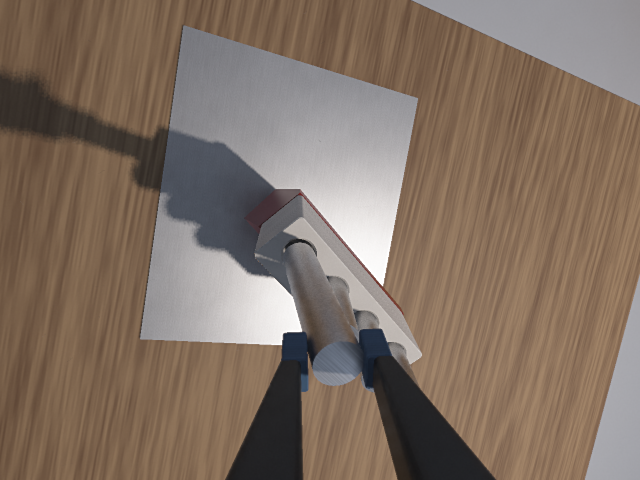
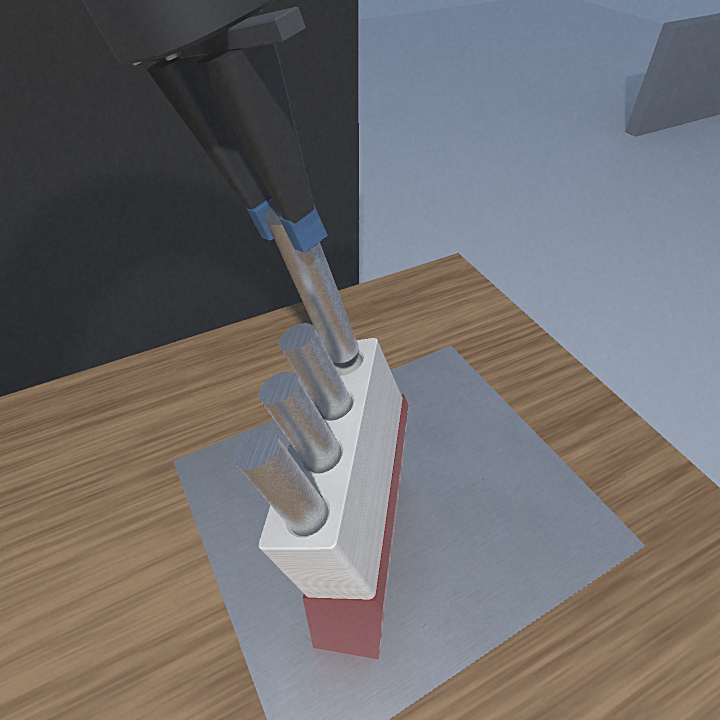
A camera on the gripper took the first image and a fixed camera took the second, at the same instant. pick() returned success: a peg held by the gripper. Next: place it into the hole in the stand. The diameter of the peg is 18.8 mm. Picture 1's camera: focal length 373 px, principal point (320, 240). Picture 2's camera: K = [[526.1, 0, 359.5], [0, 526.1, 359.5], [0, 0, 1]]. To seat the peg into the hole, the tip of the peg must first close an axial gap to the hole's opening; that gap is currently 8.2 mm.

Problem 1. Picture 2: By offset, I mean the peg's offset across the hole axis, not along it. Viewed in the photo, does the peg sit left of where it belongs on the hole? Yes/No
No
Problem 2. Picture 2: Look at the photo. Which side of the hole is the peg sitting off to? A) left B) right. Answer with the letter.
B
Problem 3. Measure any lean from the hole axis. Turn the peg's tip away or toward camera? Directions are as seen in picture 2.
toward
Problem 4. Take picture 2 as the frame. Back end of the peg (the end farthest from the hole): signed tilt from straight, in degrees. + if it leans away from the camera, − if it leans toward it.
-7.5°
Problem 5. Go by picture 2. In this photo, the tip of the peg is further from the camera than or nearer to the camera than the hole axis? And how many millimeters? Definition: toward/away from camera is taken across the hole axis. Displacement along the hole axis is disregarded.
1 mm further
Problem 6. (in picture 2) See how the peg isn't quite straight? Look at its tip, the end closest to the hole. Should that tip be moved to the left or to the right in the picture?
Right
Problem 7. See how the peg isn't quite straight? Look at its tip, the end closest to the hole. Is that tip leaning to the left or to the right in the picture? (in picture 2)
Left
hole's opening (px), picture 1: (298, 254)
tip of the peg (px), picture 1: (299, 257)
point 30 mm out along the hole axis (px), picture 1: (299, 277)
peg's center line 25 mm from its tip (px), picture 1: (306, 277)
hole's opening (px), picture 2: (346, 361)
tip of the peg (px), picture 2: (342, 350)
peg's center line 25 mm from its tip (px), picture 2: (330, 319)
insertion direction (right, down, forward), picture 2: [0.33, 0.69, 0.64]
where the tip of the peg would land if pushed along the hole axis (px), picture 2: (347, 360)
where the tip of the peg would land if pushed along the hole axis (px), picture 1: (298, 252)
